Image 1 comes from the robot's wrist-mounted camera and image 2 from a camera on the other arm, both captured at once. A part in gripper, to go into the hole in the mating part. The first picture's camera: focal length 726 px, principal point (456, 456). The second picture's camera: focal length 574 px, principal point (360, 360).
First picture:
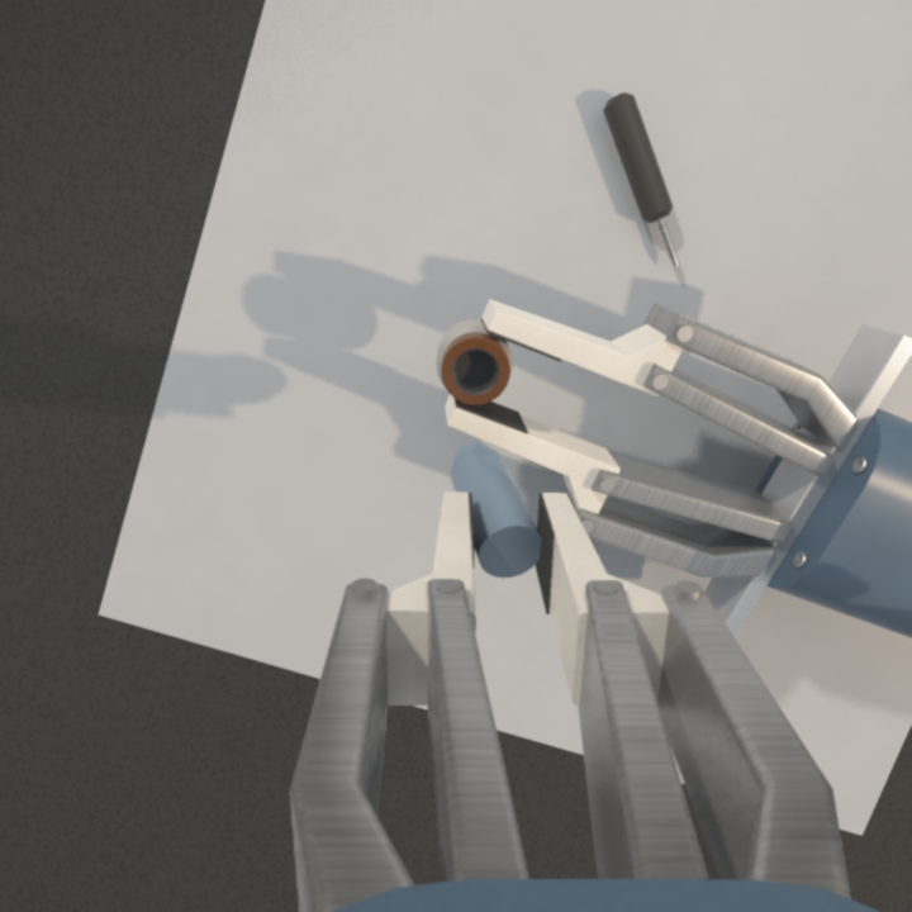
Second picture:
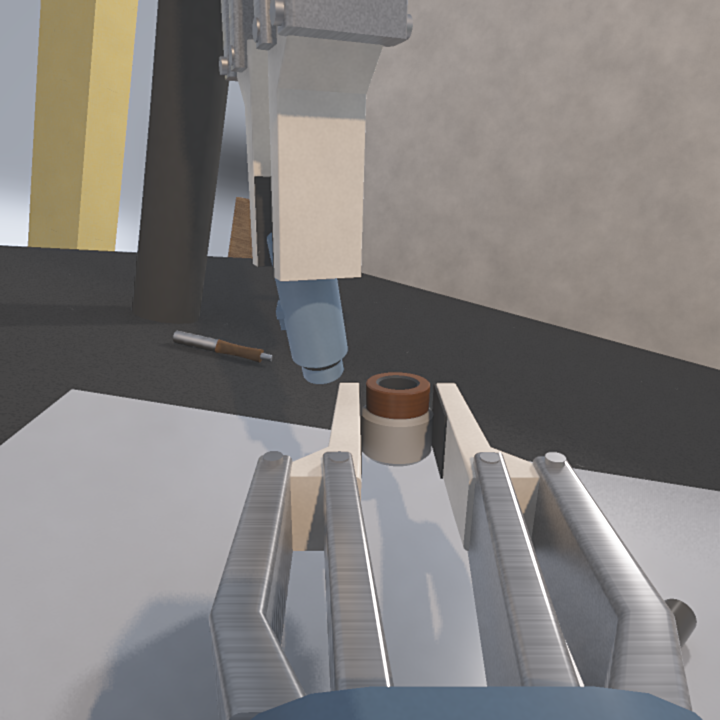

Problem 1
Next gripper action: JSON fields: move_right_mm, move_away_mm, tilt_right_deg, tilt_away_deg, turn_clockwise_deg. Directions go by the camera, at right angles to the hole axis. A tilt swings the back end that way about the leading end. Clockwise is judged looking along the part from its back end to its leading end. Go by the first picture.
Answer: {"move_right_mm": 3.7, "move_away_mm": -23.8, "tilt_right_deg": -9, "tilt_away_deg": -14, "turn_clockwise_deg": 0}
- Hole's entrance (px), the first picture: (475, 371)
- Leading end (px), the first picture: (472, 458)
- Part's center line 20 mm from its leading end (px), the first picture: (489, 498)
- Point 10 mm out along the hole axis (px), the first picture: (477, 380)
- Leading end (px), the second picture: (323, 372)
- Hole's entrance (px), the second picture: (398, 382)
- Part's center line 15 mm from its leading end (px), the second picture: (315, 328)
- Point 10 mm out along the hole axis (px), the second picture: (399, 351)
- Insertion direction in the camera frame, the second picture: [-0.01, 0.95, 0.30]
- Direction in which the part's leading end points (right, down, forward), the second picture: [0.12, 0.84, 0.53]
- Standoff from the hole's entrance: 5.7 mm
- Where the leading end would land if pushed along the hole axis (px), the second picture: (323, 391)
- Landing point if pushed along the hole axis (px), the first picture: (472, 451)
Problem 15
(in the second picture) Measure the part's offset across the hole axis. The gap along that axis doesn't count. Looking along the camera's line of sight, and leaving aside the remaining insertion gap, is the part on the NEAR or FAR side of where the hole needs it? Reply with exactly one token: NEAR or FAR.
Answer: NEAR
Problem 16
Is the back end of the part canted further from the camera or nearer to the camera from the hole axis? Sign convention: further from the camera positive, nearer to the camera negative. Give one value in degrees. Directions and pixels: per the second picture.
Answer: -15
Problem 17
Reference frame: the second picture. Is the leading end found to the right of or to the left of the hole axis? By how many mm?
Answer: Left, 22.5 mm
